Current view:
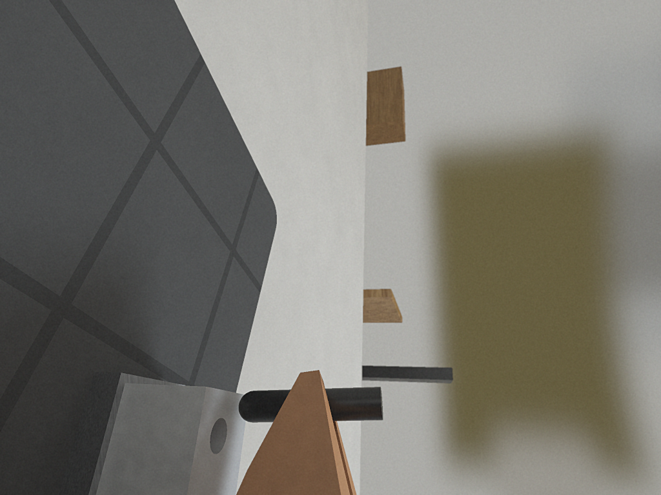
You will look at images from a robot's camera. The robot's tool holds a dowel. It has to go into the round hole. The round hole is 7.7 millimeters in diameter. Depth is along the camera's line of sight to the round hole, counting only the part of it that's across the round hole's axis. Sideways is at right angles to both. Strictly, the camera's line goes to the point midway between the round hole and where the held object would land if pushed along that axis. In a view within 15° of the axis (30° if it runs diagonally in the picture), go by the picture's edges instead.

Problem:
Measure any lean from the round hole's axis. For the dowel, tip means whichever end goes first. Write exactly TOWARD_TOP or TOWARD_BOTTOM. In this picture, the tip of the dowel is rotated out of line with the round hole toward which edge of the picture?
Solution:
TOWARD_BOTTOM
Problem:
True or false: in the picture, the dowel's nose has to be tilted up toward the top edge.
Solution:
True
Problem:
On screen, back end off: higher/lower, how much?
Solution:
Higher, 4°
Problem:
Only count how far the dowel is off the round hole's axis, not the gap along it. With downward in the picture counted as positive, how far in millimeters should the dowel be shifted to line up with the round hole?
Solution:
+6.7 mm
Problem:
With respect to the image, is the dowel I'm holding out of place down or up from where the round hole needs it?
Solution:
up
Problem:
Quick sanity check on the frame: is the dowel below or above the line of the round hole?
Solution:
Above
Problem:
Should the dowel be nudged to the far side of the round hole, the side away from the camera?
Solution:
No
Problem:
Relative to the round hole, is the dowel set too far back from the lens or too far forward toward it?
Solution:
Too far back from the lens, 5.2 mm.
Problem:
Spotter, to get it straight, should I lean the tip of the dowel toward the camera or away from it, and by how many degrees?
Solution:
Away from the camera, 5°
